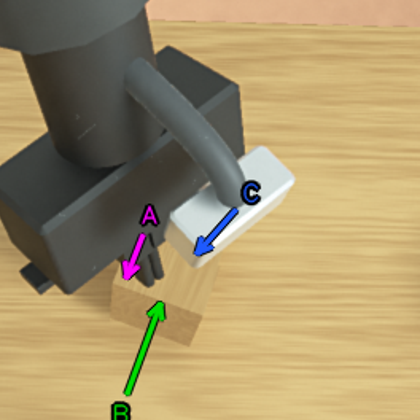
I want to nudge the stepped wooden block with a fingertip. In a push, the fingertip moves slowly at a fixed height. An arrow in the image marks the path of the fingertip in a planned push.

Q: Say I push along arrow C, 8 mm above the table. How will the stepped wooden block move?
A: It slides along with almost no turn.
